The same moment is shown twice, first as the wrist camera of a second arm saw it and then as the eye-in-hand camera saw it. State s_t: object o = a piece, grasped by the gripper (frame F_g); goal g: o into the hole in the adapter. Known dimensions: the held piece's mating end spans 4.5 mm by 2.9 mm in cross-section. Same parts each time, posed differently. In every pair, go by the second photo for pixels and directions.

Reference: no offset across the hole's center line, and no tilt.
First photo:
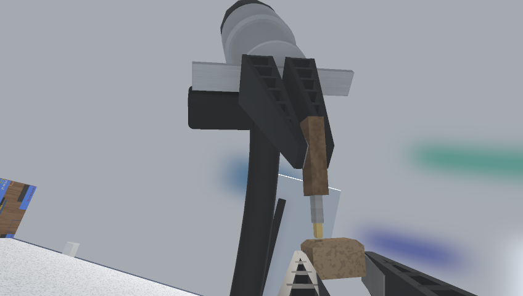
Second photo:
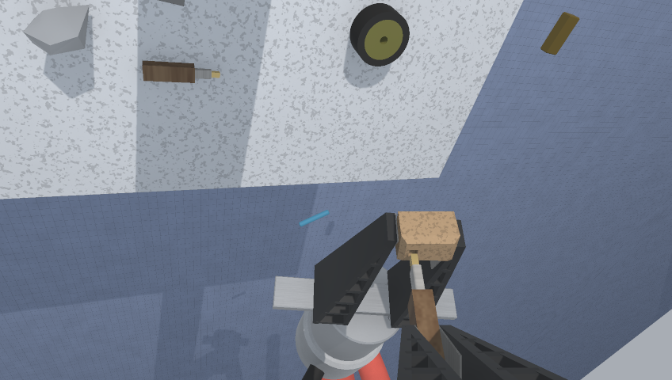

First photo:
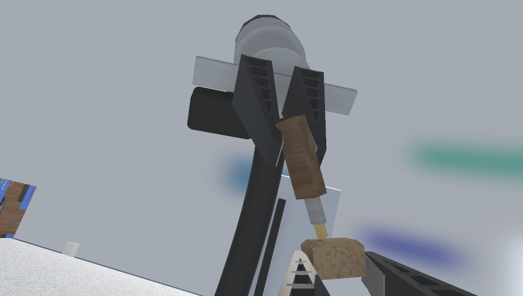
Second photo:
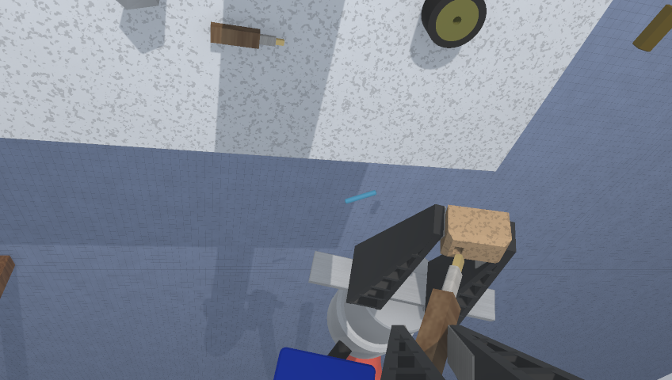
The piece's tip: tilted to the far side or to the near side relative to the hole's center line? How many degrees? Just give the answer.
2 degrees to the near side
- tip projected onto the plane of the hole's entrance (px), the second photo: (460, 253)

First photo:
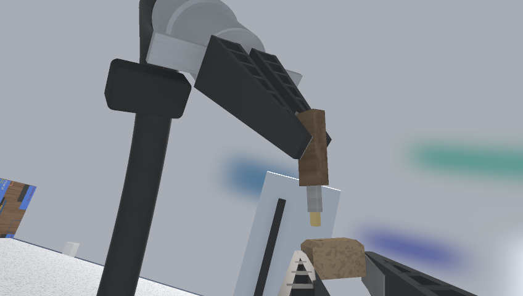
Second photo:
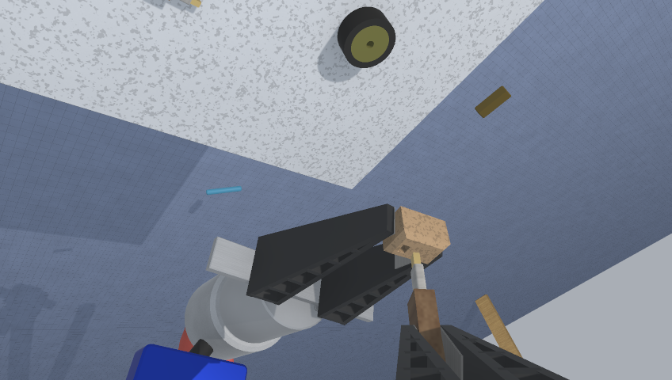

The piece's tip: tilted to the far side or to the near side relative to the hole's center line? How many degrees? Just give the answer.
2 degrees to the near side
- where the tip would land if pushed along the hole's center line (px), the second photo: (413, 243)

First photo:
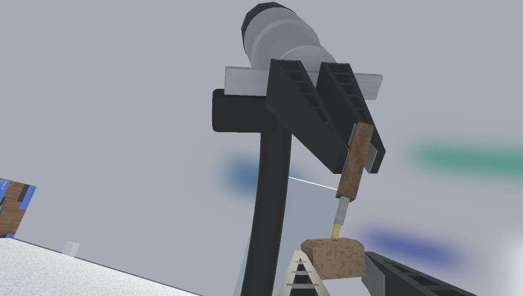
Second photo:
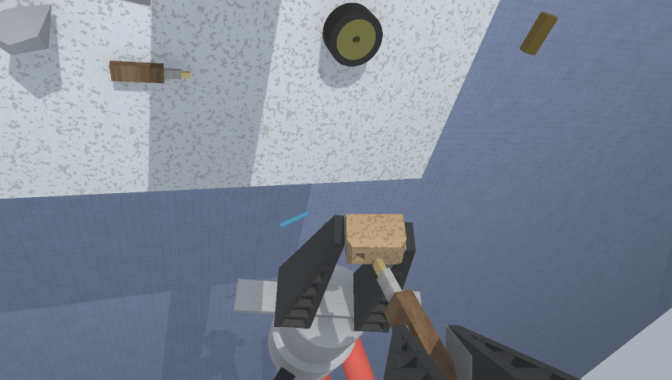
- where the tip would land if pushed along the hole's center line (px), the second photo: (376, 259)

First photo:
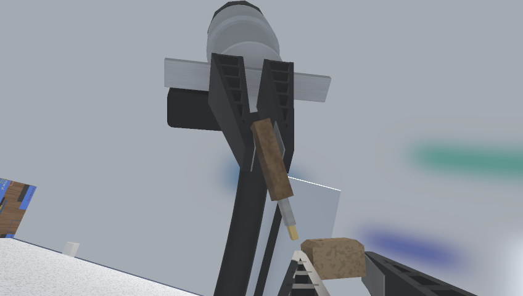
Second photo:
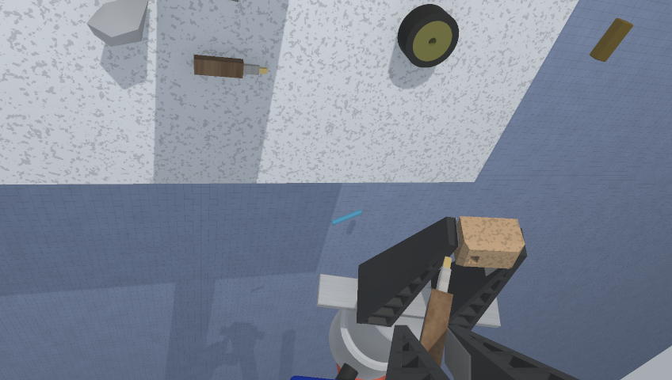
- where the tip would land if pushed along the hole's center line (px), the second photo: (447, 257)

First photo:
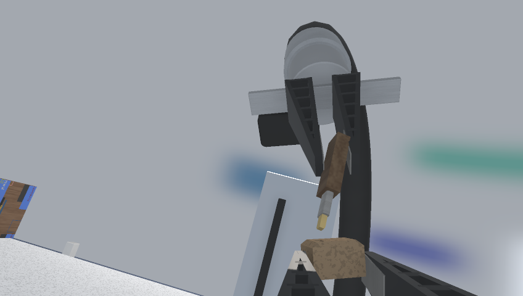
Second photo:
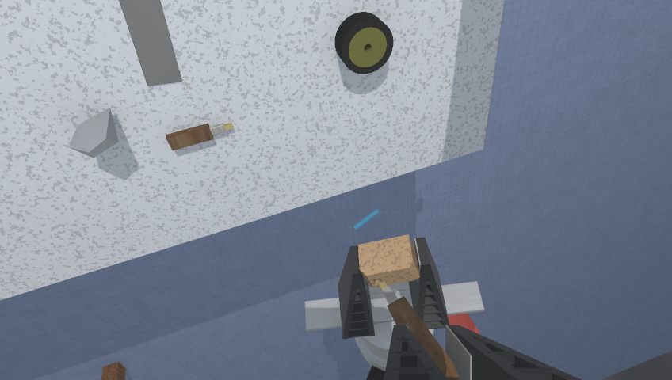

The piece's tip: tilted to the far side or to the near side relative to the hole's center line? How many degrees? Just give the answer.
27 degrees to the far side
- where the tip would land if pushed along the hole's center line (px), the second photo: (381, 275)
